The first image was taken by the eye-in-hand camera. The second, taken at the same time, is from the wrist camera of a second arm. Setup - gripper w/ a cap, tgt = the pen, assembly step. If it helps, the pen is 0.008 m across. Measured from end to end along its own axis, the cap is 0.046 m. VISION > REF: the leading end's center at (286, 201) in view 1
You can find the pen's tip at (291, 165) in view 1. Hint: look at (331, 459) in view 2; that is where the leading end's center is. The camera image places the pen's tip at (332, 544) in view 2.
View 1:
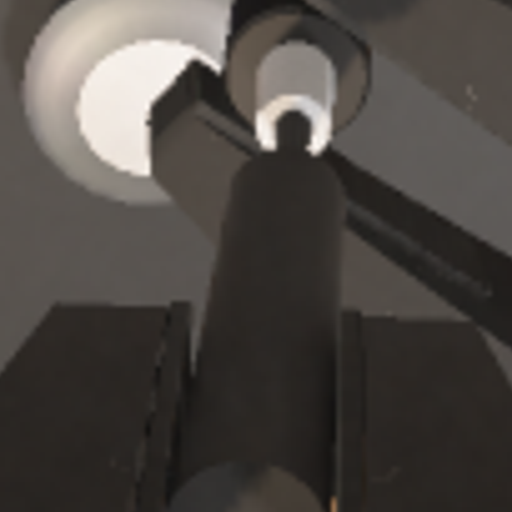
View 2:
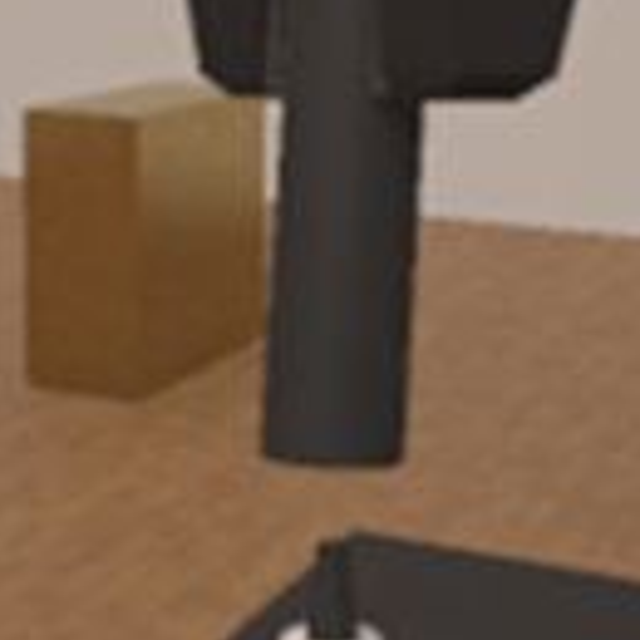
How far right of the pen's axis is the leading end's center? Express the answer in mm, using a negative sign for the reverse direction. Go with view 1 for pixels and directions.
-0.2
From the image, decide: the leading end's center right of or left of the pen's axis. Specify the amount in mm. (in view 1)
0.2 mm left
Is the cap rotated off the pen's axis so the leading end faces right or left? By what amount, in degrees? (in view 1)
1 deg right
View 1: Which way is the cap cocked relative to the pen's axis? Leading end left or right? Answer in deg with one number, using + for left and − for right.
-1
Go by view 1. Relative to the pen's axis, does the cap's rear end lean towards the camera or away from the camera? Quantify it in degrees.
5 deg towards
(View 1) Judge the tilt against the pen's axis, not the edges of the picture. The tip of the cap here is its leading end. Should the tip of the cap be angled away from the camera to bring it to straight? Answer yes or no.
no
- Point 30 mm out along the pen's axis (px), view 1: (278, 373)
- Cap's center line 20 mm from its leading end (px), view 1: (272, 320)
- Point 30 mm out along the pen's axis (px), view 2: (335, 130)
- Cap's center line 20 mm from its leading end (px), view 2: (348, 184)
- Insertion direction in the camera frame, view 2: [-0.01, 1.00, 0.01]
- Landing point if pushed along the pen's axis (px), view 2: (330, 543)
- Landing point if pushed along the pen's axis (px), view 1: (288, 165)
